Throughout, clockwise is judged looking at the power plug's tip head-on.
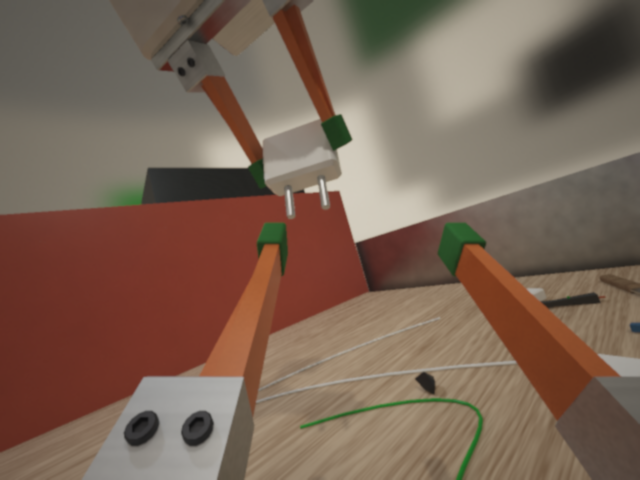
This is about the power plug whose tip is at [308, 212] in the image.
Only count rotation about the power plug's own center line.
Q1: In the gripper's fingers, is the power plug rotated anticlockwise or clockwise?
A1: clockwise

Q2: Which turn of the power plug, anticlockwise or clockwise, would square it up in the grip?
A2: anticlockwise
